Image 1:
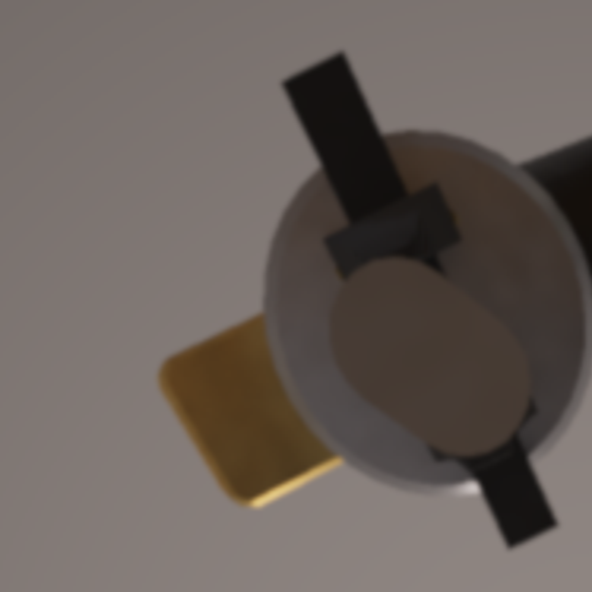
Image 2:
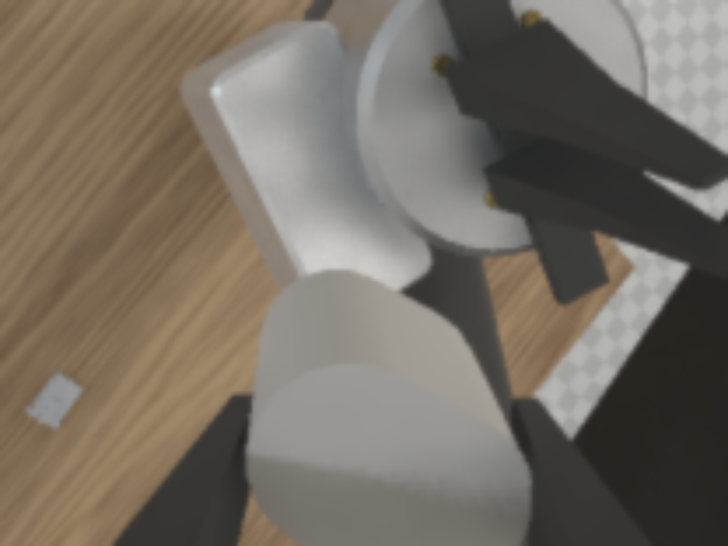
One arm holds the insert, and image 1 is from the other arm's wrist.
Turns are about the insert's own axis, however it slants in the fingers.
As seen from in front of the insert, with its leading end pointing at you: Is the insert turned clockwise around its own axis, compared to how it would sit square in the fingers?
No

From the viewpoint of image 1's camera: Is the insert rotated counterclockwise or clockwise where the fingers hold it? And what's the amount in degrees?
30° counterclockwise

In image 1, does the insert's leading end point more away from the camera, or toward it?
Toward

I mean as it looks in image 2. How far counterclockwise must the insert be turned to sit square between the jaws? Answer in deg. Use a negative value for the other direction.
30

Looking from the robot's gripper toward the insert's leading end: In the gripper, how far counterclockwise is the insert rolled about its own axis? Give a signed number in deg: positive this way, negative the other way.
-30
